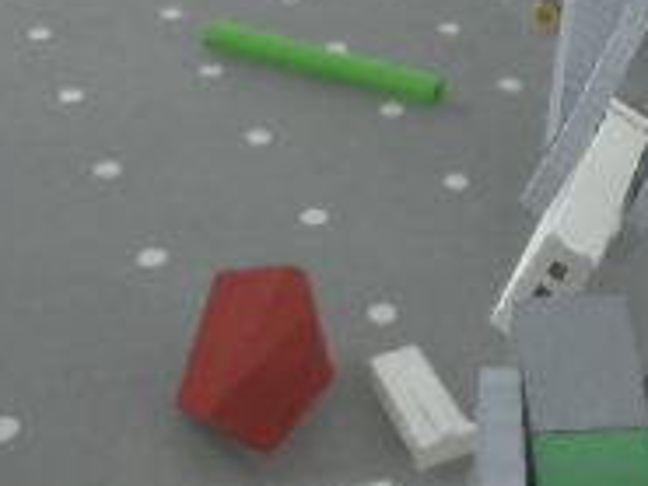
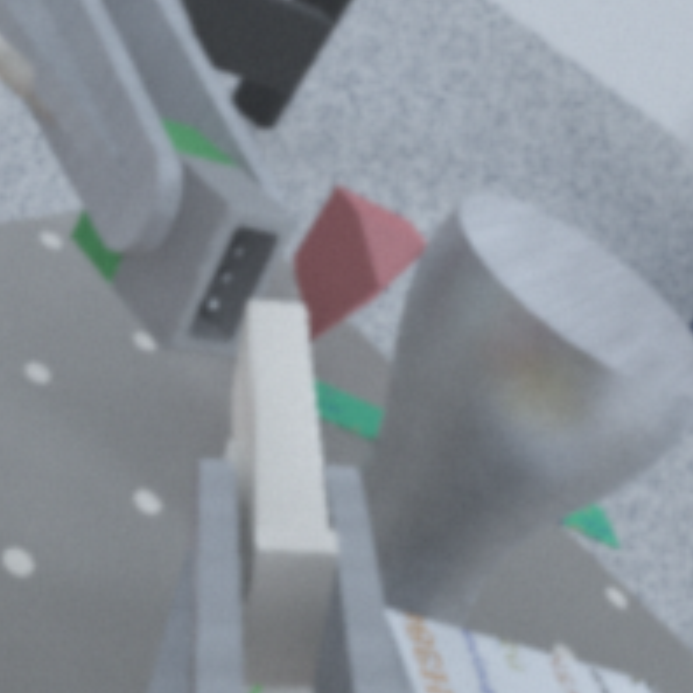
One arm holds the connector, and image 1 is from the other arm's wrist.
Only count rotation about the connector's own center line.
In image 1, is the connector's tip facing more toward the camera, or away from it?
Toward
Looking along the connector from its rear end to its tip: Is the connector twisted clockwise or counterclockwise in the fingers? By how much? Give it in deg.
0.0 degrees
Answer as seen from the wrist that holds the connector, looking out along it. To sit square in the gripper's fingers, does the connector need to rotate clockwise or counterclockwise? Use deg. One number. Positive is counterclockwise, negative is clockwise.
0.0
